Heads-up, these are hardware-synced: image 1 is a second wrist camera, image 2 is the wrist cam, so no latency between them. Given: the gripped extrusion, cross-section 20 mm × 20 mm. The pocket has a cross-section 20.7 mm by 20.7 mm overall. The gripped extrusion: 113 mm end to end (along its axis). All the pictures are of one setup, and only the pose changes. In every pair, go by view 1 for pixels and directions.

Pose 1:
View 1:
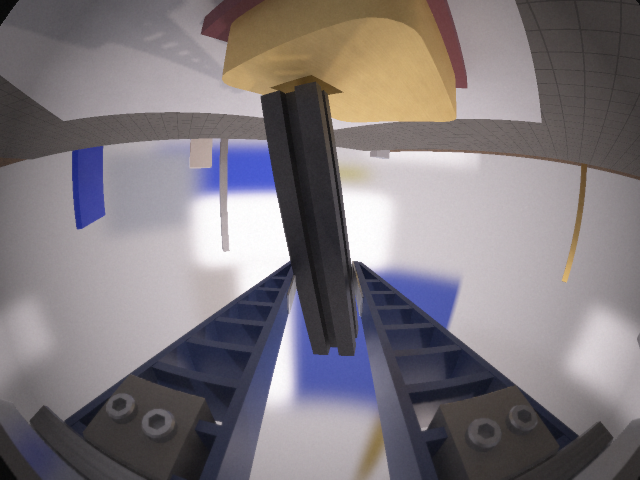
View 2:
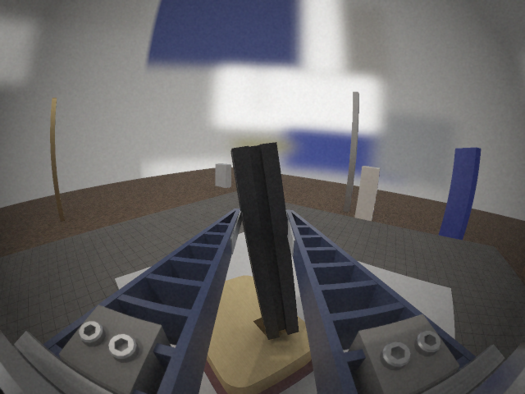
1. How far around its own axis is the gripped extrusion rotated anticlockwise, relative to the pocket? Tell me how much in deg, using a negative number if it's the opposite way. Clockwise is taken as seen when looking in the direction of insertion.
-23
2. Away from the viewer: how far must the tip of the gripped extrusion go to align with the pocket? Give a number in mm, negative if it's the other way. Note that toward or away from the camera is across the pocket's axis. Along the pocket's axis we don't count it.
4
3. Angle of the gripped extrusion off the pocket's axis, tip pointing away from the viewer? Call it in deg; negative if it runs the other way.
-3

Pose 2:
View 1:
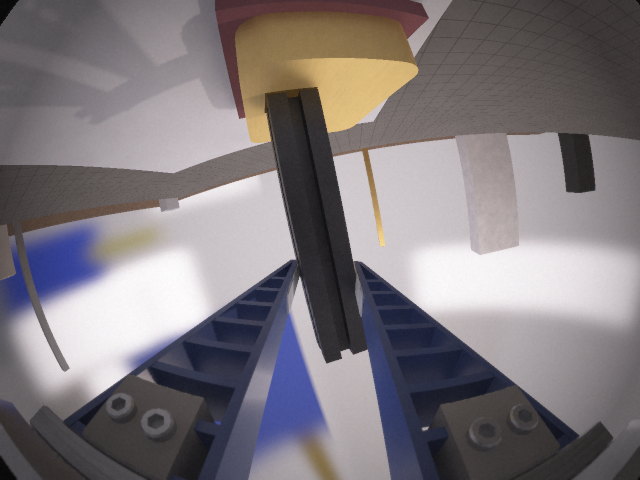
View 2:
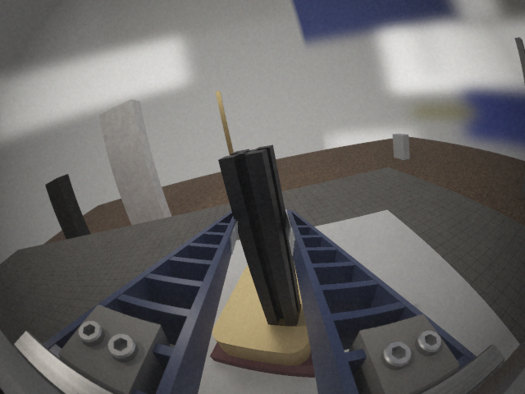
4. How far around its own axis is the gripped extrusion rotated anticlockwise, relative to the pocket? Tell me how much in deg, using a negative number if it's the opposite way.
0
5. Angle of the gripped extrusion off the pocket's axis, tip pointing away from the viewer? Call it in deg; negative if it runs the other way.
0

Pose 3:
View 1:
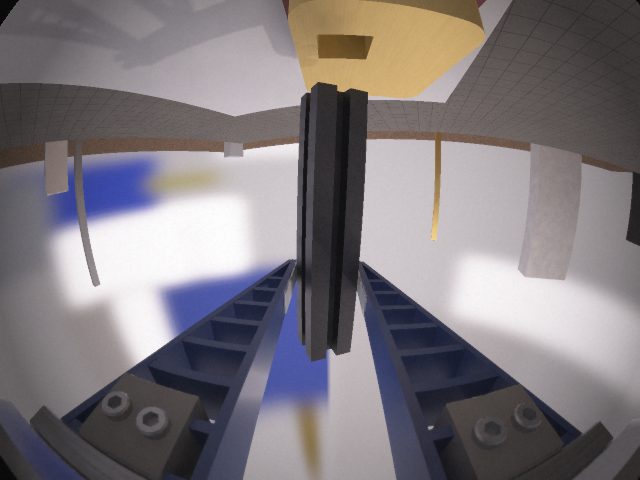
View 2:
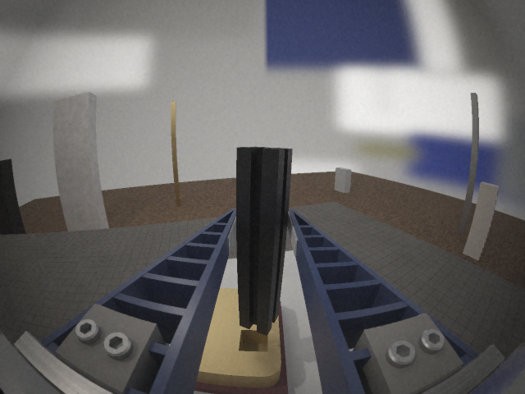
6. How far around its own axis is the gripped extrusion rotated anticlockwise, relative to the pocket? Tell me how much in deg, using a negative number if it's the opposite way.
-23
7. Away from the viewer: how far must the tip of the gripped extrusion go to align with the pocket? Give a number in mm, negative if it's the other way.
-3
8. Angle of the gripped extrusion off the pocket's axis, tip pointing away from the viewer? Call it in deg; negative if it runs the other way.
0

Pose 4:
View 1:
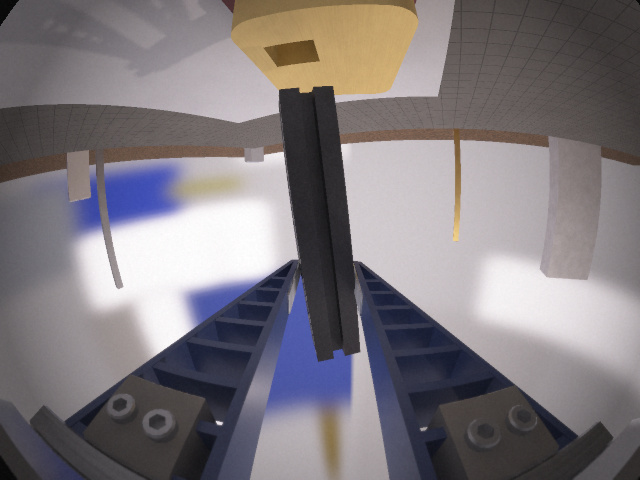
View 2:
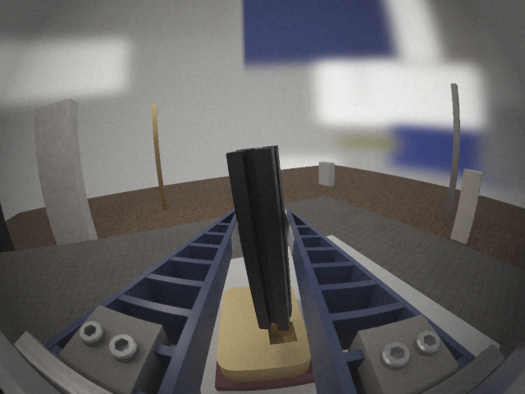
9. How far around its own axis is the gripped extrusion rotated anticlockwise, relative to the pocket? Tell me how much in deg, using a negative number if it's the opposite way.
-17
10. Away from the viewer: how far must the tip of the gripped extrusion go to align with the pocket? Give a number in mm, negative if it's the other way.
4
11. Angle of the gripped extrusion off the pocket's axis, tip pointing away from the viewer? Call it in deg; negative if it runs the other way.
1

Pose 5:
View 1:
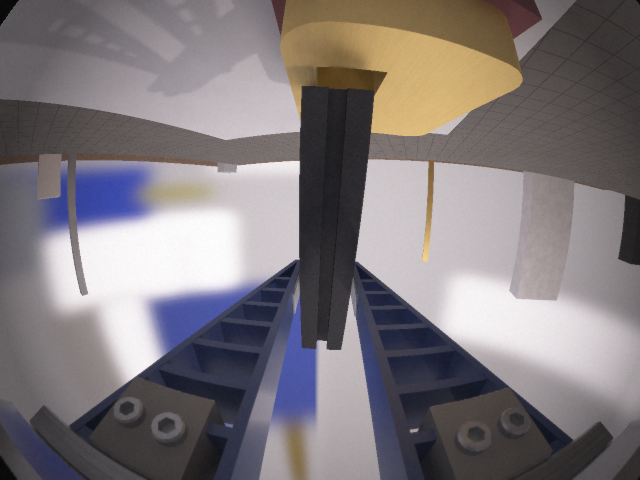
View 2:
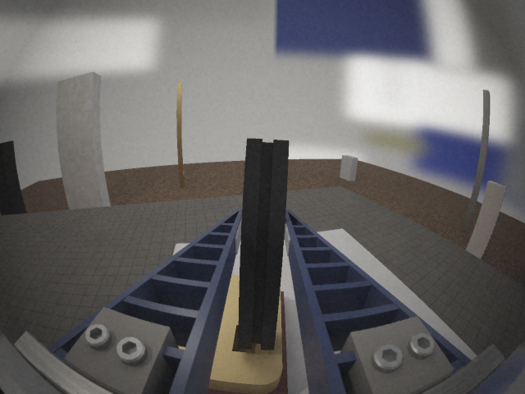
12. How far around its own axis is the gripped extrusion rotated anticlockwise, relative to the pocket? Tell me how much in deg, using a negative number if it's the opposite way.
2
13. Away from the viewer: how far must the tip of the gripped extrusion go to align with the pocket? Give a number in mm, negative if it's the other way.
2
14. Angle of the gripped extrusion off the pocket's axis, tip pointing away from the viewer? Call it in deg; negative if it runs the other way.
-20
